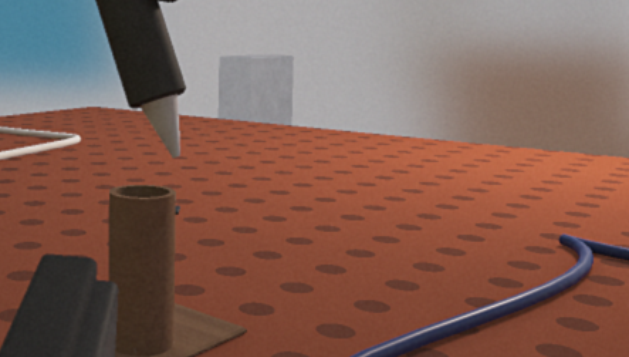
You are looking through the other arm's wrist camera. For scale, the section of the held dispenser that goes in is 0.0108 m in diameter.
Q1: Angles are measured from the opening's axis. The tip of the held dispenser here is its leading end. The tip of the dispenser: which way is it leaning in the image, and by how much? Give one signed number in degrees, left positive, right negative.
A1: -18°

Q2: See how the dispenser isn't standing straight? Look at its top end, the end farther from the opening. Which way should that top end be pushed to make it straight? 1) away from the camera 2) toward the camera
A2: 2

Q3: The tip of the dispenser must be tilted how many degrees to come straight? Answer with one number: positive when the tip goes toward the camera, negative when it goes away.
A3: -9°

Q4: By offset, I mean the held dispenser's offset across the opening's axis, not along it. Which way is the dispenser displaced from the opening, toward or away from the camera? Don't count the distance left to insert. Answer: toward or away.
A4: toward

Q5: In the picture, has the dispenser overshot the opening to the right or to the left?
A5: It has overshot to the right.
